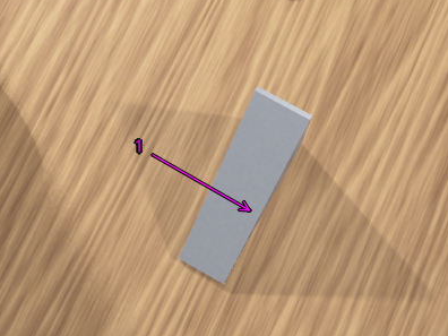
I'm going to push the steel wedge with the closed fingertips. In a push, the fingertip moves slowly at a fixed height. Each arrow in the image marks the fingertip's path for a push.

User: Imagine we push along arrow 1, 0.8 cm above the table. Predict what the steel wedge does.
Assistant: It slides, and turns counterclockwise by about 45° (seen from above).
